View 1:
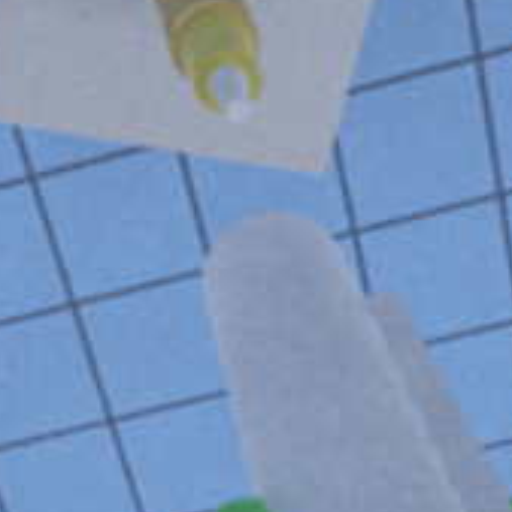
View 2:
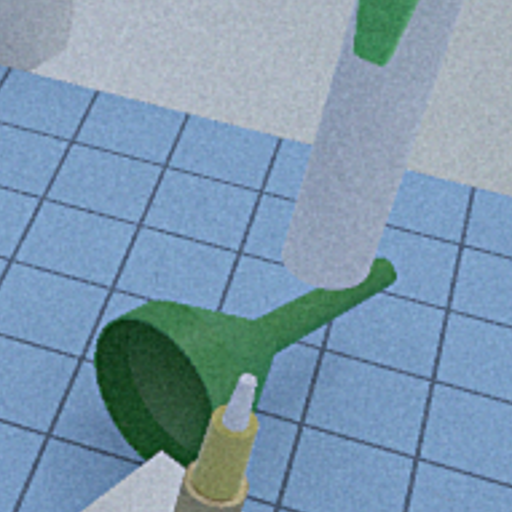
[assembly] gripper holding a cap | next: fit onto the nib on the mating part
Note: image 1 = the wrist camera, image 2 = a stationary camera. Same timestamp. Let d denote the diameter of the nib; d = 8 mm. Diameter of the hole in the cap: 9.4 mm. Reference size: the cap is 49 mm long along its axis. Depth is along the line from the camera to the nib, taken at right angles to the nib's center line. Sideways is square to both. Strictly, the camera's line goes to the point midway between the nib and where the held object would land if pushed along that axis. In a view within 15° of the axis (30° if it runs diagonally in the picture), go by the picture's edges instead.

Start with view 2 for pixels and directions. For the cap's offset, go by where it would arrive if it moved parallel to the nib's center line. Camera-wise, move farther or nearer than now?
Farther

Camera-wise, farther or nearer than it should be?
Nearer

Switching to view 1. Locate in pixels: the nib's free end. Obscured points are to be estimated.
(238, 111)

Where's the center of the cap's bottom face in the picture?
(272, 274)

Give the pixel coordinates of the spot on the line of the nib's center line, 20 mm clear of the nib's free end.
(265, 186)

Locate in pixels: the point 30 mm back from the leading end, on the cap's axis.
(343, 472)

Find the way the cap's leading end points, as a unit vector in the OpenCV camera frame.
[-0.01, -0.43, 0.90]

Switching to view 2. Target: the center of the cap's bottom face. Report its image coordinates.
(325, 261)

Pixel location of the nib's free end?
(248, 379)

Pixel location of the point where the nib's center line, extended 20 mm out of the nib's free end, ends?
(279, 281)

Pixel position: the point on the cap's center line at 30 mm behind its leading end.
(385, 72)

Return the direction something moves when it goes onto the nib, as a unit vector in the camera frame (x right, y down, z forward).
[-0.04, 0.66, 0.75]

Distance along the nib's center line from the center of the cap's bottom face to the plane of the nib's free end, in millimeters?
26.6 mm

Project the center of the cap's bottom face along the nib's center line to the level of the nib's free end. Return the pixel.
(279, 396)

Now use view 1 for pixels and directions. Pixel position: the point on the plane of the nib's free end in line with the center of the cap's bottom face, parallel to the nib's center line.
(235, 160)
